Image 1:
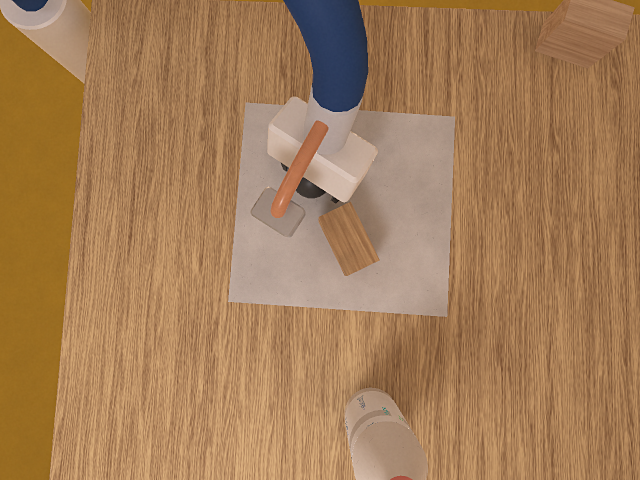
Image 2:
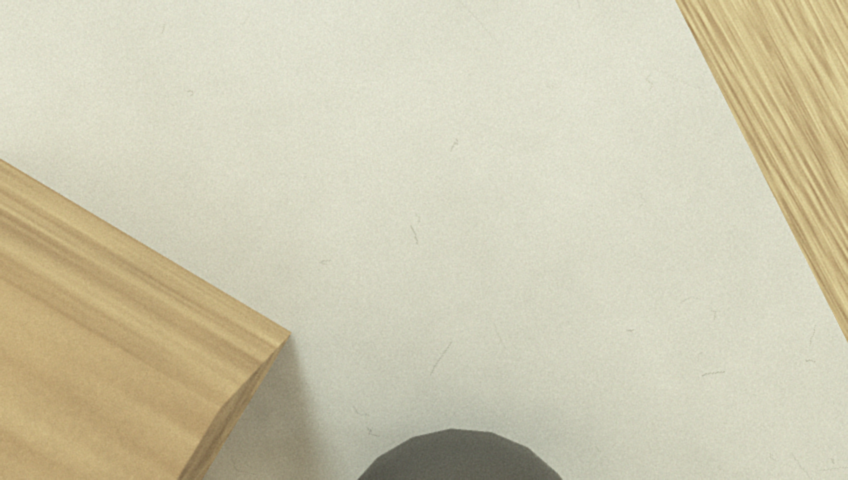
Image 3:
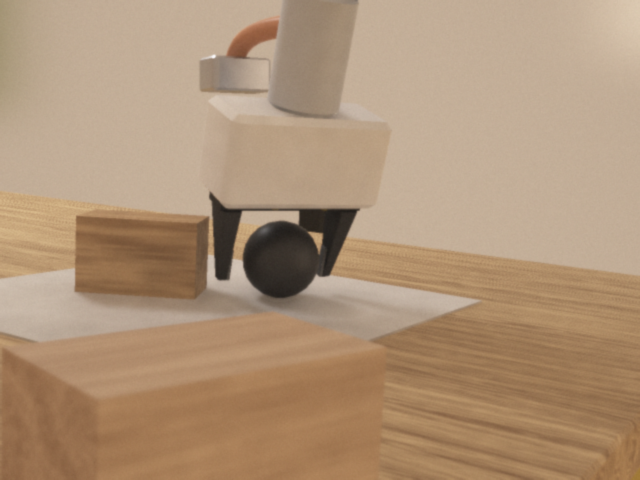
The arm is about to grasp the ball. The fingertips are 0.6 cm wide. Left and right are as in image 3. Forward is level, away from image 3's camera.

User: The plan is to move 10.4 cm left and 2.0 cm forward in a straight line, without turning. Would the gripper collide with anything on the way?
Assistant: Yes
